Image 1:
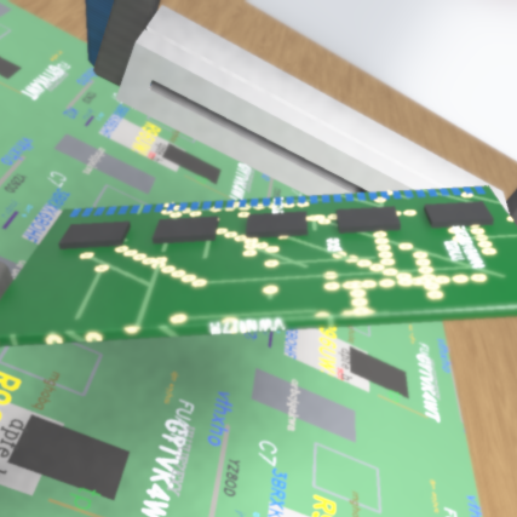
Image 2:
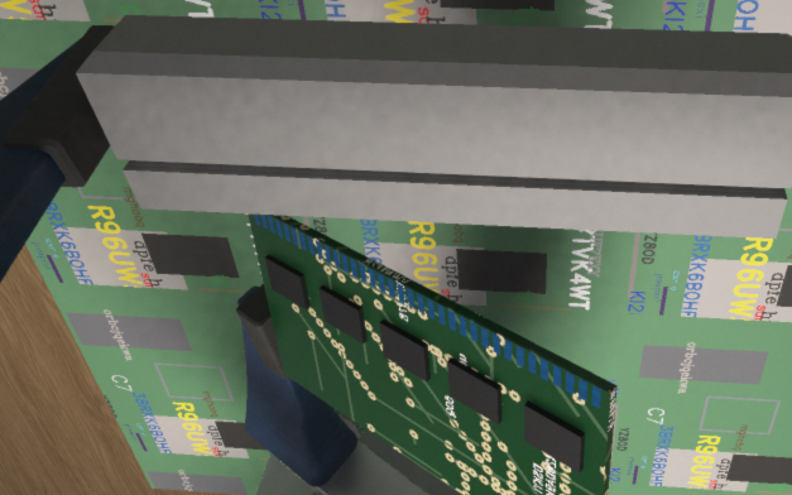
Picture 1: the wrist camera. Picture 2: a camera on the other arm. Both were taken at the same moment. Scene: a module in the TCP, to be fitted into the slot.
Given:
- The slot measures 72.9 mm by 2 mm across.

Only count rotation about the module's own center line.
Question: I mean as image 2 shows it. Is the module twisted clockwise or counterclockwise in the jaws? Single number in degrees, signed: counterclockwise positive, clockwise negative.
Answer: -1
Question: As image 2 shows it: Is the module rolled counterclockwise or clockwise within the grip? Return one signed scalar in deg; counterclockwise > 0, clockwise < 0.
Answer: -1
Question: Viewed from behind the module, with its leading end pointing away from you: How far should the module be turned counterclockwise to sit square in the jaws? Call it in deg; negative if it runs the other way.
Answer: -1
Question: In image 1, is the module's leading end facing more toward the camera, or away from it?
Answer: away
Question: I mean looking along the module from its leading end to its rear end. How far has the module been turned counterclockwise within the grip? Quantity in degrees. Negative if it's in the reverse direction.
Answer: -1
